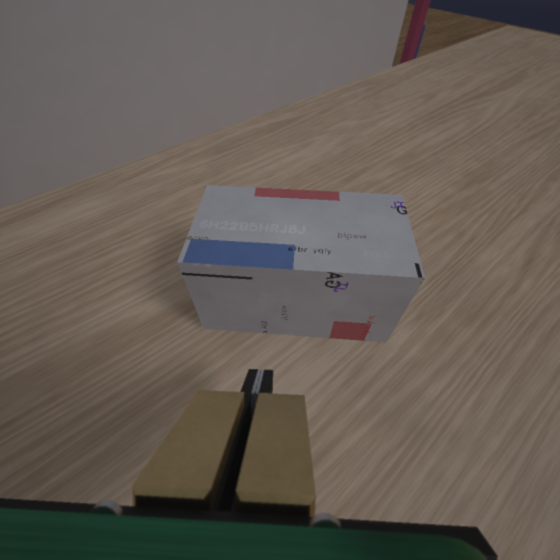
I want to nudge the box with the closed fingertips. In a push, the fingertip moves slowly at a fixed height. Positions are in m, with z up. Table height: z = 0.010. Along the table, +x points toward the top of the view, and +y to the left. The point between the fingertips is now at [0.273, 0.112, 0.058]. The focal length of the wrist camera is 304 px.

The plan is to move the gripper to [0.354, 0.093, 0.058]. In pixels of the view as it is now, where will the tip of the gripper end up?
[298, 248]

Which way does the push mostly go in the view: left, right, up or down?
up

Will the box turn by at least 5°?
No

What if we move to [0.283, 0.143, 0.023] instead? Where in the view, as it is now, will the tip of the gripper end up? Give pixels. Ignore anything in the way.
[205, 392]

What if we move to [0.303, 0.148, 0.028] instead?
[201, 352]
